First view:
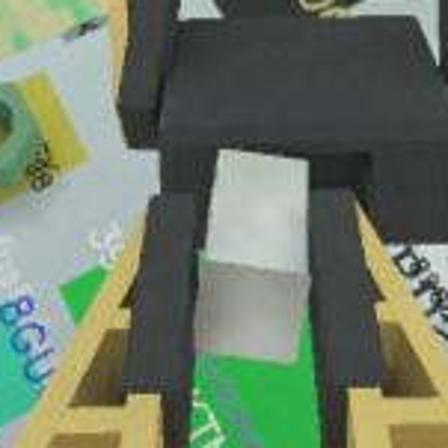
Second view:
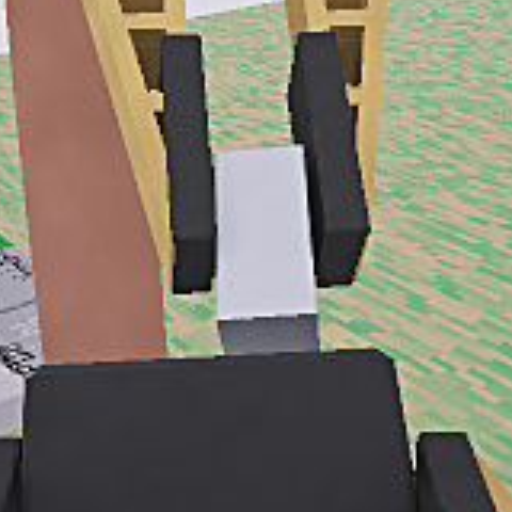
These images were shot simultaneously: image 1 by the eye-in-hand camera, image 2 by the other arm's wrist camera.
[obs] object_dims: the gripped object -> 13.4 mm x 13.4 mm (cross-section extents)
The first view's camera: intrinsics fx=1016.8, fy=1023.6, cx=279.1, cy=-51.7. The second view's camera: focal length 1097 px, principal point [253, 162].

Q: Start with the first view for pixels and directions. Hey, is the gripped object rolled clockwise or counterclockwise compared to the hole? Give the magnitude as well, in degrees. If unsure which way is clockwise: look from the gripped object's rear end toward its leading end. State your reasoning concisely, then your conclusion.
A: Across its leading end, its midline runs from [212, 188] to [302, 200]
Matched to the hole, that would run from [212, 194] to [302, 194]
So it's rolled about 9° clockwise
Answer: 9° clockwise
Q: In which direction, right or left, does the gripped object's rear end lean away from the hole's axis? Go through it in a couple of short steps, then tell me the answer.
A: Leading end at [257, 194]
20 mm back along its center line: [252, 278]
If it were straight, that would be at [259, 278]
The difference has a component of 7.6 px left
At about 7.67 px/mm, that's 7.6 / 7.67 = 1.0 mm
Its rear end leans asin(1.0 / 20) = 3° that way, so its leading end points right
Answer: Left
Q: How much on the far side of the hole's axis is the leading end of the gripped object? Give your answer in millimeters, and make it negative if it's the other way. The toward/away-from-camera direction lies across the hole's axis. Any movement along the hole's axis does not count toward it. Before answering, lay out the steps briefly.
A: The first view: leading end at [257, 194], hole at [325, 193]
The second view: leading end at [269, 338], hole at [194, 384]
Let g be the gap along the axis, d the offset away from the first view's camera, and s the offset to the right in the first view
s ≈ -10.3 mm
In the first view it looks -1.2 mm out along the axis: 0.53 g + 0.85 d + 0.05 s = -1.2
In the second view it looks 5.3 mm out along the axis: 0.92 g - 0.38 d + 0.05 s = 5.3
Solving: g = 4.8 mm, d = -3.8 mm
Answer: -3.8
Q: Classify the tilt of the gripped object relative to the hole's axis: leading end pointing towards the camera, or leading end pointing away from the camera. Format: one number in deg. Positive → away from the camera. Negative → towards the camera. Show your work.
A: Leading end at [257, 194]
20 mm back along its center line: [252, 278]
If it were straight, that would be at [259, 278]
The difference has a component of 0.6 px towards the camera
At about 6.55 px/mm, that's 0.6 / 6.55 = 0.1 mm
Its rear end leans asin(0.1 / 20) = 0° that way
Answer: 0
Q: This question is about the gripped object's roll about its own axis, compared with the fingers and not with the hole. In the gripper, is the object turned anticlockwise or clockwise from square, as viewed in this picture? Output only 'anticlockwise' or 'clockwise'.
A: clockwise
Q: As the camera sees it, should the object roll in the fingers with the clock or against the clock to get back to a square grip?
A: against the clock
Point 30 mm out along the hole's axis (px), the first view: [343, 322]
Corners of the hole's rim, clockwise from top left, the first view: [281, 154], [370, 153], [368, 230], [281, 232]
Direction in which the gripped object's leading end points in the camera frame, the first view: [0.02, -0.31, 0.95]
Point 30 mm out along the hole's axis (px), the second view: [182, 197]
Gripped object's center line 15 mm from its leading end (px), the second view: [264, 242]
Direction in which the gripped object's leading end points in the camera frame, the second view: [0.04, 0.83, -0.56]
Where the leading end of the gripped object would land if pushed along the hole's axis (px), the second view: [273, 370]
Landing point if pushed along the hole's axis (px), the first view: [257, 177]
